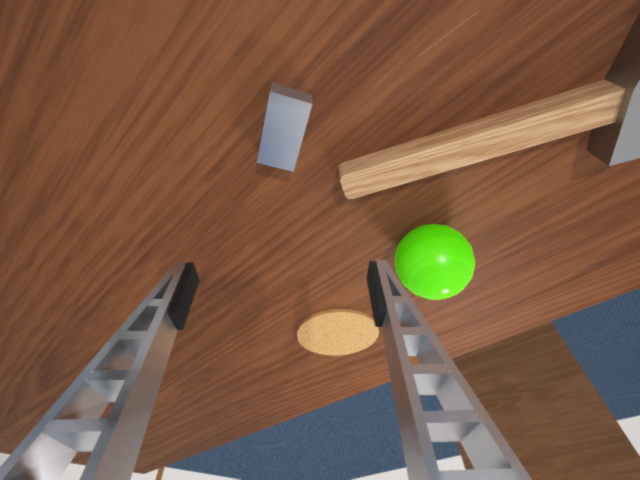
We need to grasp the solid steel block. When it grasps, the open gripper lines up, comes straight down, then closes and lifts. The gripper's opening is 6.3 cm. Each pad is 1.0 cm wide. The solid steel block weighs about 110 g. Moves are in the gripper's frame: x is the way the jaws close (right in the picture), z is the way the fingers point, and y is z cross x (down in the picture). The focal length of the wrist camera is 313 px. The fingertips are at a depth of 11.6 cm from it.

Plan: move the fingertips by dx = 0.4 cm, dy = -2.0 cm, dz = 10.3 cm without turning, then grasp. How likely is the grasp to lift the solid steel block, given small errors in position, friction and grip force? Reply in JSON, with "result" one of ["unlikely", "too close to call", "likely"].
{"result": "likely"}
